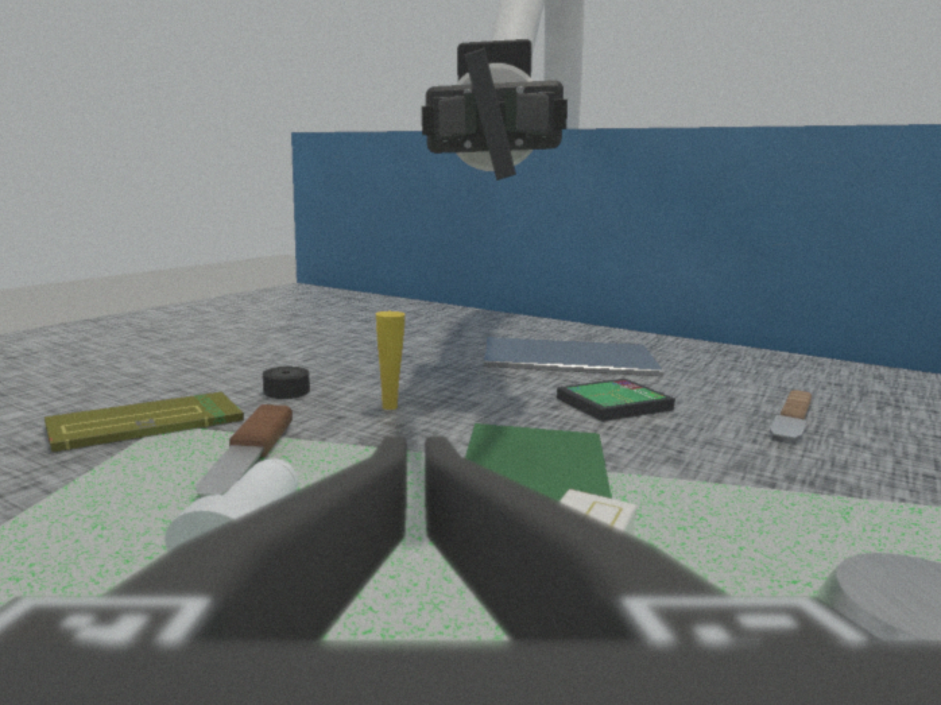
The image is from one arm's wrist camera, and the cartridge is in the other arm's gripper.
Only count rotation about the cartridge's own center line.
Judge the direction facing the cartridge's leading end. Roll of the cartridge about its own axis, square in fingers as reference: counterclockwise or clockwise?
Counterclockwise

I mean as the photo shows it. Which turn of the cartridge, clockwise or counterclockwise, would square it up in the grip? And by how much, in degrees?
Clockwise, 15 degrees

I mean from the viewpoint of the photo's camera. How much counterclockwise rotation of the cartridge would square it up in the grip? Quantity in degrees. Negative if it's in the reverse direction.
-15
